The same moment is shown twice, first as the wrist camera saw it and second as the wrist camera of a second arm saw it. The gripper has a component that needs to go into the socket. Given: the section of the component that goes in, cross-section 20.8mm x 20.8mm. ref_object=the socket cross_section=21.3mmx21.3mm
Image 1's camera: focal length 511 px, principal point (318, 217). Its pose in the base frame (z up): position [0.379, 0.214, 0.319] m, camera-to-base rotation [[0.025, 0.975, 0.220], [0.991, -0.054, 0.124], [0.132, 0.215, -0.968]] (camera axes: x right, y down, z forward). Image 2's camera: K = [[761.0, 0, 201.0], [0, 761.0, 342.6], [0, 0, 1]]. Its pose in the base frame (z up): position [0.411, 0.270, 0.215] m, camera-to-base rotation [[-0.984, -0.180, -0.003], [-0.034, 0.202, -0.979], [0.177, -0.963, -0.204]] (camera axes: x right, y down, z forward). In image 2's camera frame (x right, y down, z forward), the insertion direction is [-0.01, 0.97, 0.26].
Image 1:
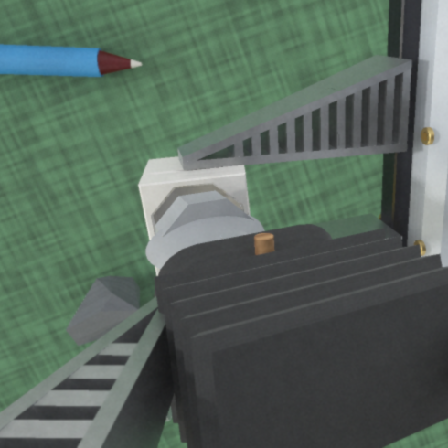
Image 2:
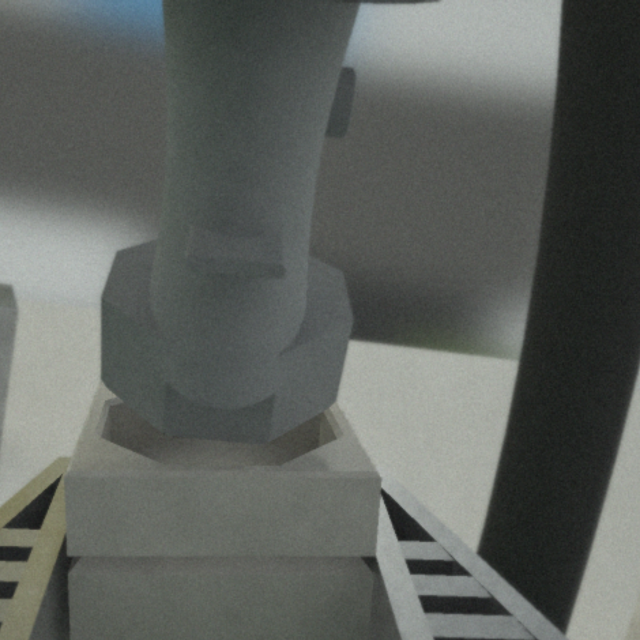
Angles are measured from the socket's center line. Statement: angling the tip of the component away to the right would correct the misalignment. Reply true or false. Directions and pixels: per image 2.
true

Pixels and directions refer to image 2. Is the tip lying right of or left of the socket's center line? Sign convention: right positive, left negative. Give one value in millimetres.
0.1

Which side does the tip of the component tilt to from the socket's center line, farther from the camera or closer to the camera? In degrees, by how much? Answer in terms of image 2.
18° farther
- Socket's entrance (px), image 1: (200, 227)
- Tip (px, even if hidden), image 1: (200, 234)
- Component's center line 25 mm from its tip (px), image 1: (235, 269)
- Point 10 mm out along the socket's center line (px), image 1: (199, 243)
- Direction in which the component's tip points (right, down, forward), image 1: [-0.48, -0.26, 0.84]
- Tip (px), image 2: (219, 372)
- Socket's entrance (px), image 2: (217, 417)
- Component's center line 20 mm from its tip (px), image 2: (241, 165)
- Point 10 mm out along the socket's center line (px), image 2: (219, 314)
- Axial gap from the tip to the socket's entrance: 4.5 mm
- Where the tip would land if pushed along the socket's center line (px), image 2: (218, 417)
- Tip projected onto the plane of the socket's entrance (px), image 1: (200, 226)

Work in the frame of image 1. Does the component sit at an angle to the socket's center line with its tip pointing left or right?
Left

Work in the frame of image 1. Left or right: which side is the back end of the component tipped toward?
Right
